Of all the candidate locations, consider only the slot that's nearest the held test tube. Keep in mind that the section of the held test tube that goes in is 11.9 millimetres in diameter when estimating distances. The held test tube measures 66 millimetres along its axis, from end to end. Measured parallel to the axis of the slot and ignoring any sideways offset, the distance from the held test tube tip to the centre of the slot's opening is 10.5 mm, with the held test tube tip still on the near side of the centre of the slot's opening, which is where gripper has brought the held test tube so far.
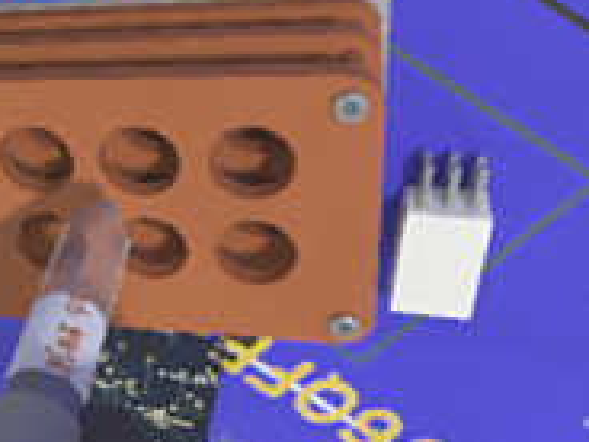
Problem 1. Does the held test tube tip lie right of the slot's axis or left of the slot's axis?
Left
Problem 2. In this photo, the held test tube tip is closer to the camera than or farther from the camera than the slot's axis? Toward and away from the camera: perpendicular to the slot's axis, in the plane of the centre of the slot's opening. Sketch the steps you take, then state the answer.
Leading end at [106, 204], slot at [138, 162]
Gap along the axis ≈ 10.5 mm
Pushed straight in, it lands at [118, 173]
Its miss has a component of 17.5 px farther from the camera
Scale that way ≈ 4.25 px/mm
Offset = 17.5 / 4.25 = 4.1 mm
Final answer: Farther
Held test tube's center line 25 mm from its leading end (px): [78, 291]
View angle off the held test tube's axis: 37 deg
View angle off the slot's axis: 35 deg
